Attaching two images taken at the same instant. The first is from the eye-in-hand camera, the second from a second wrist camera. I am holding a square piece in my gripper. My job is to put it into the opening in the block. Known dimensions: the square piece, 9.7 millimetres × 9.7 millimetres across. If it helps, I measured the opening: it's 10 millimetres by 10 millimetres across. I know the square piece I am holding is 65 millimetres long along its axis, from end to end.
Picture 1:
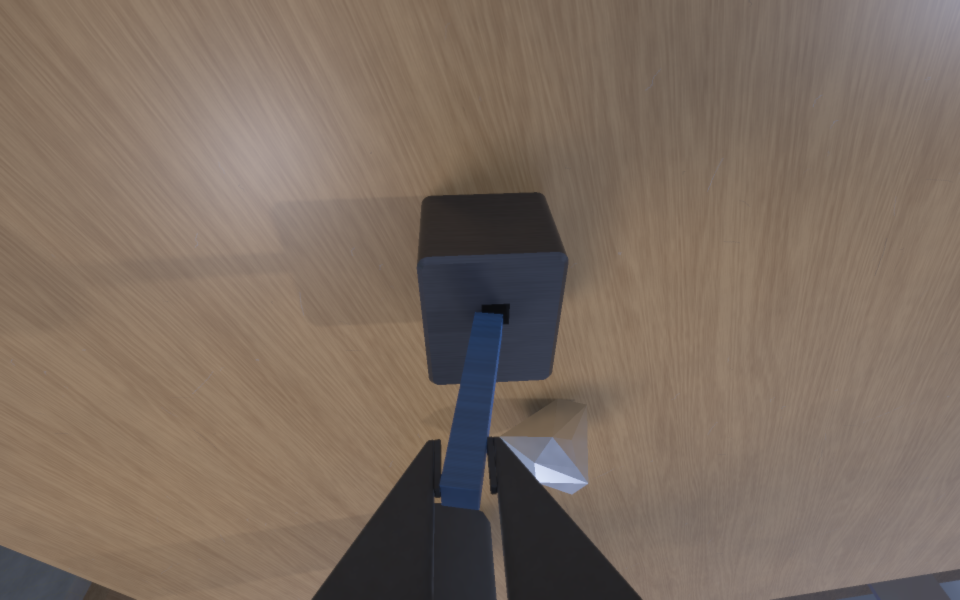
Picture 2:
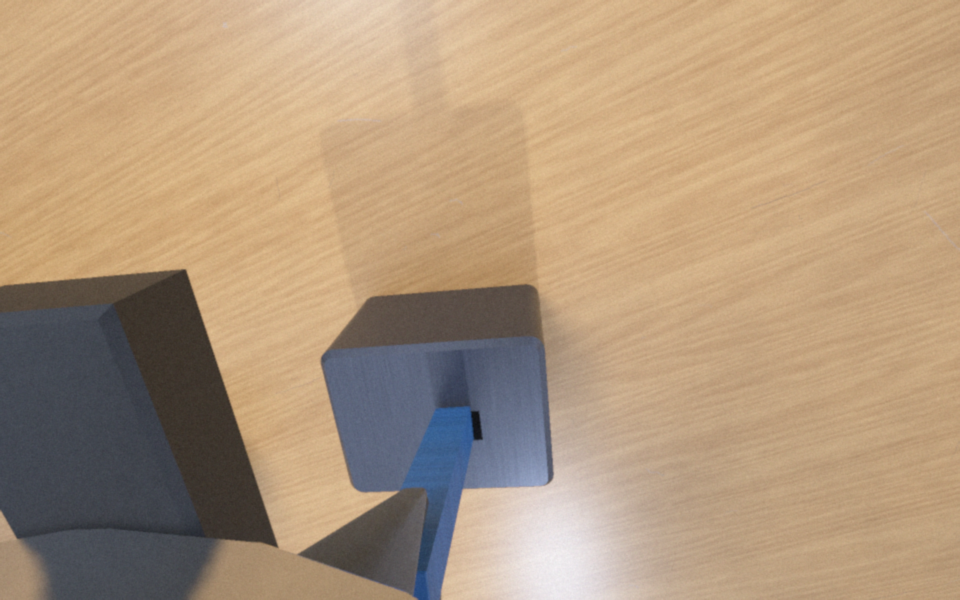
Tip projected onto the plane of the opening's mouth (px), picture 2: (455, 419)

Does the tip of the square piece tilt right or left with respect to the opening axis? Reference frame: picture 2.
Right

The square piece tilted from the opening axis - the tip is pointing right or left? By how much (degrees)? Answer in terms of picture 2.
2.5 degrees right
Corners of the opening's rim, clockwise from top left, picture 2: (444, 412), (479, 410), (483, 440), (449, 441)
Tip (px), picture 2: (454, 423)
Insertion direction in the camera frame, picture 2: [0.07, -0.36, 0.93]
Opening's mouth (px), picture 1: (495, 314)
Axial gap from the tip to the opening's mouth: 2.0 mm

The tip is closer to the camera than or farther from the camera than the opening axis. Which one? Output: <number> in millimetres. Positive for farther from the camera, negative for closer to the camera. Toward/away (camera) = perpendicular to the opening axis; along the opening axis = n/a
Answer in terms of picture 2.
-1.8

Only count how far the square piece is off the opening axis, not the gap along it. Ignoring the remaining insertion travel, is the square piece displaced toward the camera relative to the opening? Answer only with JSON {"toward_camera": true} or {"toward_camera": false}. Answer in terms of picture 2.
{"toward_camera": true}
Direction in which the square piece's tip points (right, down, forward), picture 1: [0.13, -0.63, 0.77]
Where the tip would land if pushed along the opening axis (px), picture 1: (488, 319)
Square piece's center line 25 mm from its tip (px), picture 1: (479, 376)

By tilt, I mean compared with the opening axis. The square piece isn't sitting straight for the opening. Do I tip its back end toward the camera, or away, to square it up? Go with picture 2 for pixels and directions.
Away
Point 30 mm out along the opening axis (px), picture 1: (504, 379)
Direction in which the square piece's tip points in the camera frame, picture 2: [0.08, -0.17, 0.98]

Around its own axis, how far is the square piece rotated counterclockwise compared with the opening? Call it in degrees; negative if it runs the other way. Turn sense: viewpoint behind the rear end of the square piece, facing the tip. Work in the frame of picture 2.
0.0

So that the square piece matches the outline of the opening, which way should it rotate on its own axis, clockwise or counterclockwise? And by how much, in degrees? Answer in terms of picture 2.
0.0 degrees
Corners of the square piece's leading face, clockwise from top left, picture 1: (475, 311), (502, 314), (502, 334), (475, 332)
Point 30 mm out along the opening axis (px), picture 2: (450, 503)
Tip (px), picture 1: (488, 323)
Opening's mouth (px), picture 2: (464, 426)
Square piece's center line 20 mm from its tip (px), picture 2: (443, 458)

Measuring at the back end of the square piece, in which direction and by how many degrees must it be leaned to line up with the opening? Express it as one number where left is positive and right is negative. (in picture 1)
-10.7°
